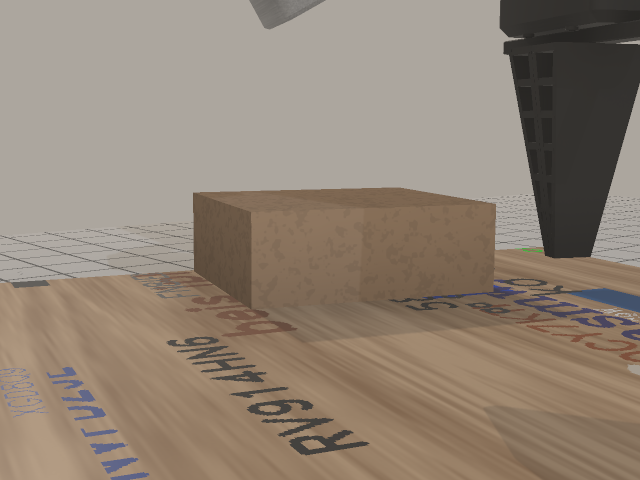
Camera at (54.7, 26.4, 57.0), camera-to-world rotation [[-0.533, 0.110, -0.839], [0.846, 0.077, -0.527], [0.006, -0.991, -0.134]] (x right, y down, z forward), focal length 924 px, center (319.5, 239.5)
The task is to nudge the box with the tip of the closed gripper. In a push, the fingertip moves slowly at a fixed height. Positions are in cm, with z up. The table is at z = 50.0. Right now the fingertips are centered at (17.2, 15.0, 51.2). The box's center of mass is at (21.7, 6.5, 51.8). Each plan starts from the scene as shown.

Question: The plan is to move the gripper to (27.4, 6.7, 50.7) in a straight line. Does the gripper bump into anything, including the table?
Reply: Yes

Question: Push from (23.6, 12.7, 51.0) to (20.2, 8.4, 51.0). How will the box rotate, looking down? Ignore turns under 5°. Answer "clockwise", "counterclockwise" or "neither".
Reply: counterclockwise

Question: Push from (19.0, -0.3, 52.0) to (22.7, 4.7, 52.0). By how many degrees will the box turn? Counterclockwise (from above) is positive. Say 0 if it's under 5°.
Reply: 11

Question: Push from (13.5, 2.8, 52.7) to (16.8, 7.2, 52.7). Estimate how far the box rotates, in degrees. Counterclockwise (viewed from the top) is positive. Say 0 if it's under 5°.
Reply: -15

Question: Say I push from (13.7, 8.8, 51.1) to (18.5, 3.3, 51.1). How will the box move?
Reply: It slides, and turns counterclockwise by about 35° (seen from above).

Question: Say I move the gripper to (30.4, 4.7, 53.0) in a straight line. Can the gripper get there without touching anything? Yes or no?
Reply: No
